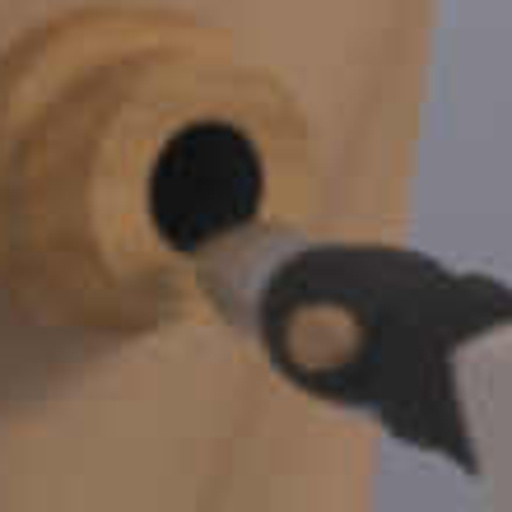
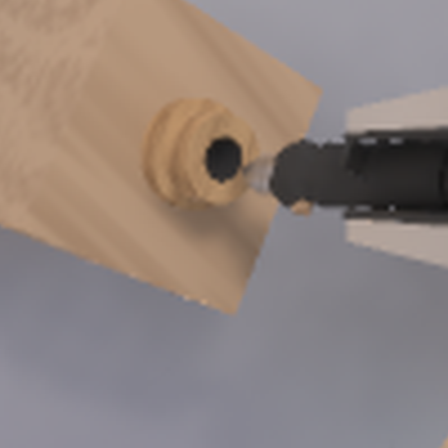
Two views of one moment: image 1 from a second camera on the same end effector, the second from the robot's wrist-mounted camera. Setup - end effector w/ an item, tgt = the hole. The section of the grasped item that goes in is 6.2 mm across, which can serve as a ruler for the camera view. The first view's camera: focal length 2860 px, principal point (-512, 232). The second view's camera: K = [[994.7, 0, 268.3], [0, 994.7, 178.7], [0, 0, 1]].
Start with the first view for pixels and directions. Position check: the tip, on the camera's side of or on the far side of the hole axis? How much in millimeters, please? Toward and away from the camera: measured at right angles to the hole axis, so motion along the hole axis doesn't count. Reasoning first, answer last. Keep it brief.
The first view: tip at (216, 258), hole at (206, 188)
The second view: tip at (247, 174), hole at (224, 159)
Let g be the gap along the axis, d the offset away from the first view's camera, and s the offset downward in the first view
s ≈ 3.4 mm
In the first view it looks 1.3 mm out along the axis: 0.6 g + 0.8 d - 0.01 s = 1.3
In the second view it looks 1.8 mm across the axis (down is positive): -0.92 d + 0.39 s = 1.8
Solving: g = 2.9 mm, d = -0.5 mm
So: camera's side, 0.5 mm

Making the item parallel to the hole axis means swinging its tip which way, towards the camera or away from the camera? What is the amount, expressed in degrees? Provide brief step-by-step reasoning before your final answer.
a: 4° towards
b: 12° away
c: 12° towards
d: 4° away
Tip at (216, 258)
10 mm back along its center line: (365, 323)
If it were straight, that would be at (343, 290)
The difference has a component of 33.8 px away from the camera
At about 16.77 px/mm, that's 33.8 / 16.77 = 2.0 mm
Its tail end leans asin(2.0 / 10) = 12° that way, so its tip points towards the camera
So: b

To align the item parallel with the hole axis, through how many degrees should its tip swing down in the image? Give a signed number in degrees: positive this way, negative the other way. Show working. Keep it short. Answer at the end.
Tip at (216, 258)
10 mm back along its center line: (365, 323)
If it were straight, that would be at (343, 290)
The difference has a component of 28.2 px down in the image
At about 20.94 px/mm, that's 28.2 / 20.94 = 1.3 mm
Its tail end leans asin(1.3 / 10) = 7° that way, so its tip points up in the image
So: 7
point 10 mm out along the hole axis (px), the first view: (329, 215)
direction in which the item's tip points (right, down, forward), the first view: [-0.51, -0.31, 0.80]
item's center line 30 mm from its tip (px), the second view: (417, 176)
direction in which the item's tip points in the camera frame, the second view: [-0.78, -0.01, 0.63]
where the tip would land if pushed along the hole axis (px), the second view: (236, 172)
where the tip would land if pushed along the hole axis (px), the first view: (182, 250)
